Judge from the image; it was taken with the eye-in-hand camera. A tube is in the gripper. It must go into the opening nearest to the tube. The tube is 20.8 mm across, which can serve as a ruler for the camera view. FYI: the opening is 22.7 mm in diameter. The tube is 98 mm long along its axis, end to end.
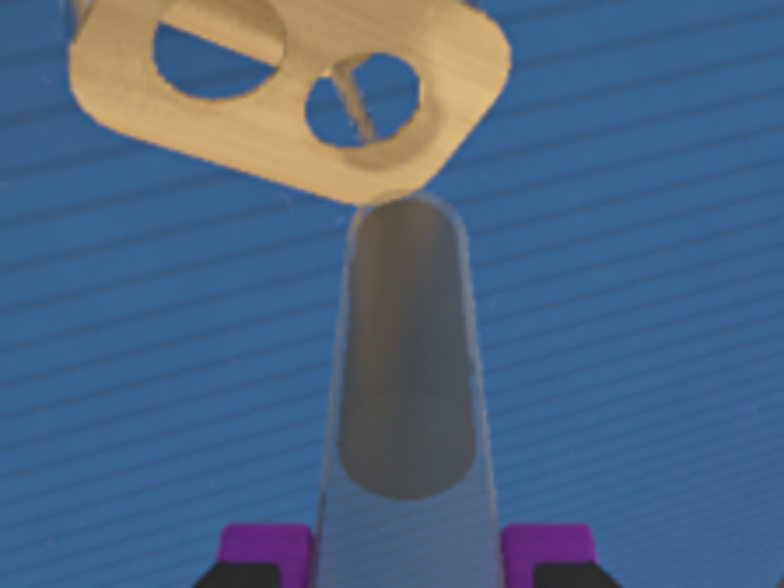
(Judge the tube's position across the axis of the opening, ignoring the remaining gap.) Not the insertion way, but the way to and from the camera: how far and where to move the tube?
9 mm closer to the camera

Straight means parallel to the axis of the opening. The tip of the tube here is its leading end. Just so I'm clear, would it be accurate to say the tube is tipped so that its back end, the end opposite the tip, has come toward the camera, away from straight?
Yes

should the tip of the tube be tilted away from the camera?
no

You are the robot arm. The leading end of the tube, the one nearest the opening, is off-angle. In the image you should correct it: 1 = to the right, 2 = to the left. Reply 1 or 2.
2

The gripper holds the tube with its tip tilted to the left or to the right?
The tip is tilted to the right.

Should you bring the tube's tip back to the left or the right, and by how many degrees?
The left, 11°
